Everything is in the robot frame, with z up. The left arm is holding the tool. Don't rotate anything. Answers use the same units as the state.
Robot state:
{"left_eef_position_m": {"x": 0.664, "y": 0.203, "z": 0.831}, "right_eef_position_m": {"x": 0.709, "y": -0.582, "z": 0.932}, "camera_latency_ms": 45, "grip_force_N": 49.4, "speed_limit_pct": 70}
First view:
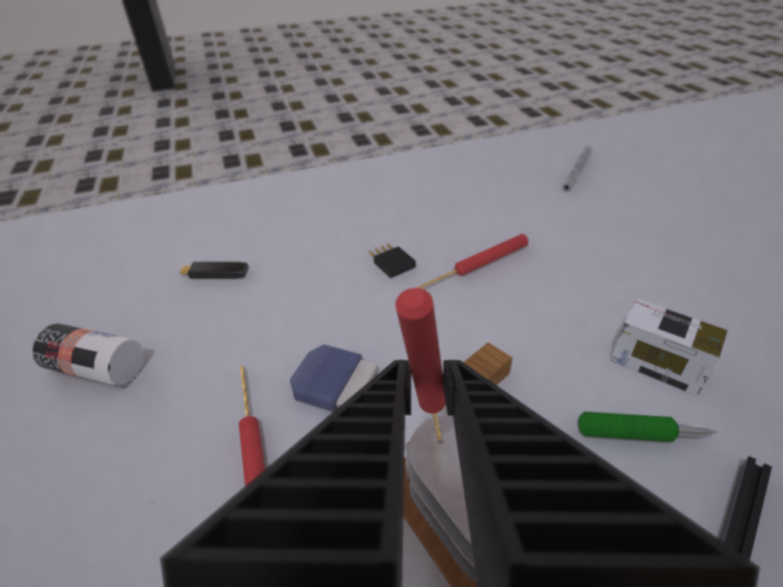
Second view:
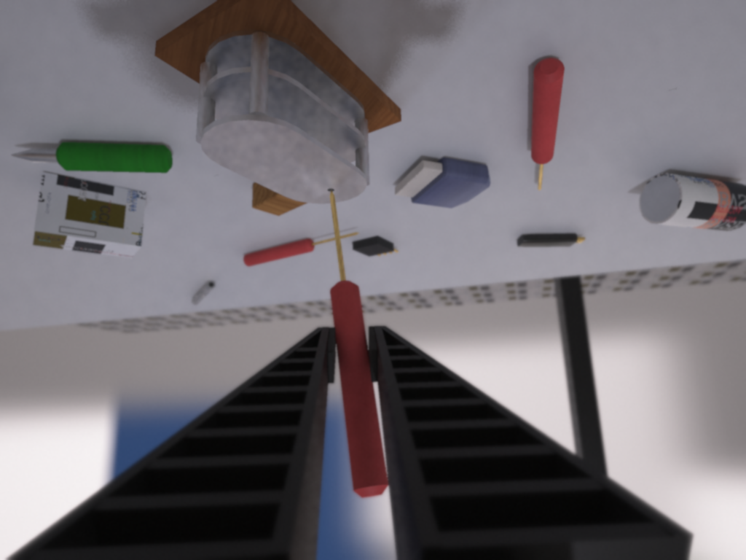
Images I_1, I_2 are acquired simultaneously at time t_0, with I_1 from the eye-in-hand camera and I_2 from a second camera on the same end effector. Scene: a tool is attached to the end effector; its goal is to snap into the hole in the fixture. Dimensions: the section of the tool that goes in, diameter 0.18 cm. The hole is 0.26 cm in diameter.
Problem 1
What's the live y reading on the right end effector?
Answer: -0.582
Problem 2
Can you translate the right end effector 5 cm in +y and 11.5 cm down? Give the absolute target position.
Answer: {"x": 0.709, "y": -0.532, "z": 0.817}
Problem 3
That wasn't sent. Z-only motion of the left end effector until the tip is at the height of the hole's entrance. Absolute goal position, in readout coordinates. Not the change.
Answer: {"x": 0.664, "y": 0.203, "z": 0.831}
